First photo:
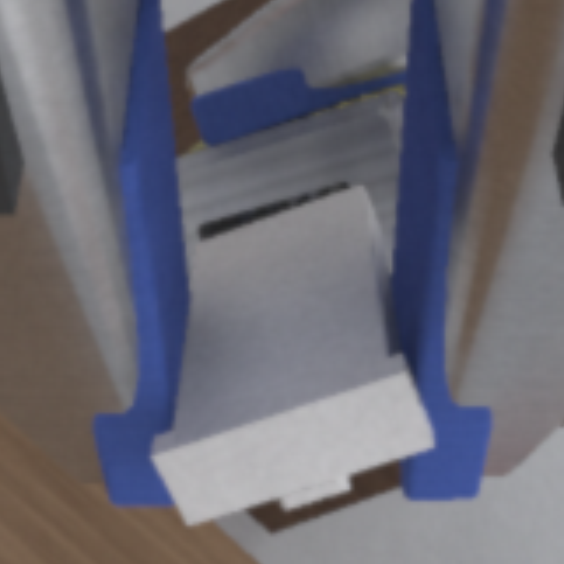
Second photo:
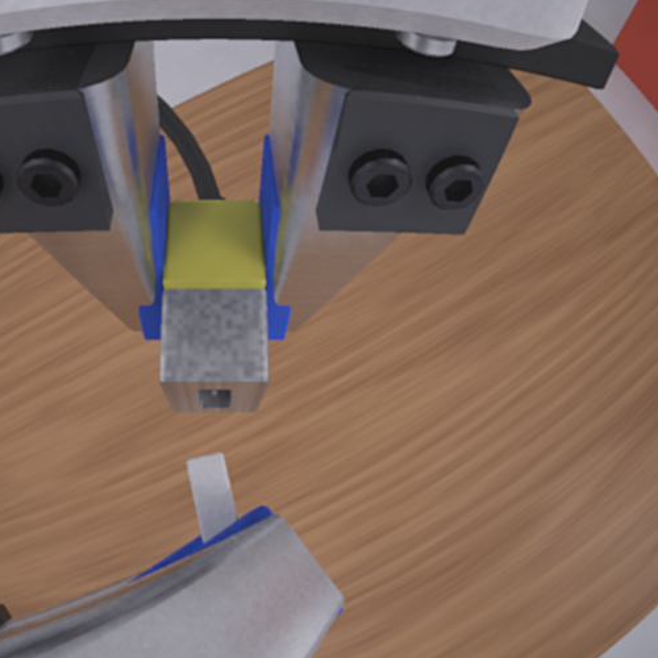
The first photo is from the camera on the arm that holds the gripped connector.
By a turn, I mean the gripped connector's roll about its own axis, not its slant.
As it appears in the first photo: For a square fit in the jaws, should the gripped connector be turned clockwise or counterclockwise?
clockwise
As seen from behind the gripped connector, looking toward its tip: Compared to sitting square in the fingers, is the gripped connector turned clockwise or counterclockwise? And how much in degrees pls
20 deg counterclockwise
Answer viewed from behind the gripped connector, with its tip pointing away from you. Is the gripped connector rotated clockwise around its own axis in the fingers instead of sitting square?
no
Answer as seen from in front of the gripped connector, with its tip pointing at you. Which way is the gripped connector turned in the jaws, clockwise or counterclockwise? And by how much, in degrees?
20 deg clockwise
